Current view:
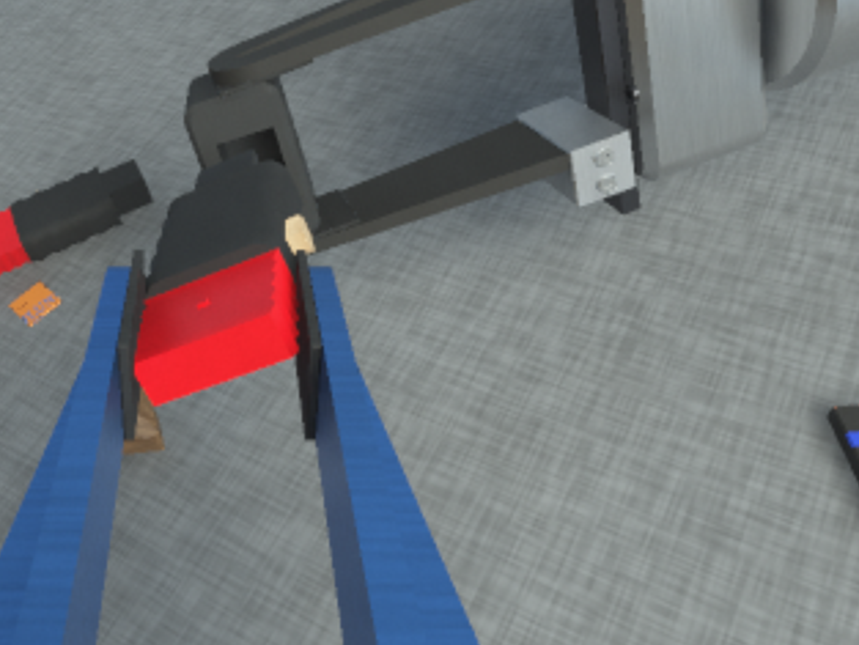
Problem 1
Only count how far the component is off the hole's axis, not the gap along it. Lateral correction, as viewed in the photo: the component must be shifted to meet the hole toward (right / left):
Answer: Right

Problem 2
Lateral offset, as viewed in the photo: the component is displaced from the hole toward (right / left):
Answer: Left

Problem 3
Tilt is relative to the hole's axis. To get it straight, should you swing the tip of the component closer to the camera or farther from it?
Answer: closer

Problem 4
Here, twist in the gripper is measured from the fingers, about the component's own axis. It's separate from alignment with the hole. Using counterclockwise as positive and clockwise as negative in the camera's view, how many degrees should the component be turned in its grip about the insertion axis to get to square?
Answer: -25°

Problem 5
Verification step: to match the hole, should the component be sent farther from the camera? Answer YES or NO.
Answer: YES

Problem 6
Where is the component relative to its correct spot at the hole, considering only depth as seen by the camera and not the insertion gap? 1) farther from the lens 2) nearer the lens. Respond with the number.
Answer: 2

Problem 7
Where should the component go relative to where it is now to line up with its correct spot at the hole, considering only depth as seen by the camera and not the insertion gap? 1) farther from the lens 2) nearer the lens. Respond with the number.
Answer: 1

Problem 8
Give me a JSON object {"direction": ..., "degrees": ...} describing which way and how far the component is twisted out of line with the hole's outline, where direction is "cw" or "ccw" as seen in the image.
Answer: {"direction": "ccw", "degrees": 7}

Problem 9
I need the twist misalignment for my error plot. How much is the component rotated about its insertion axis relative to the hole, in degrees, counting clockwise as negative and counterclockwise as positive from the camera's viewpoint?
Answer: 7°

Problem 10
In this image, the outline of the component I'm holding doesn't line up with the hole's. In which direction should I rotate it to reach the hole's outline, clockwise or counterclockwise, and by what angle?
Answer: Clockwise, 7°.

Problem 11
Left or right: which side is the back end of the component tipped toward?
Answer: Left
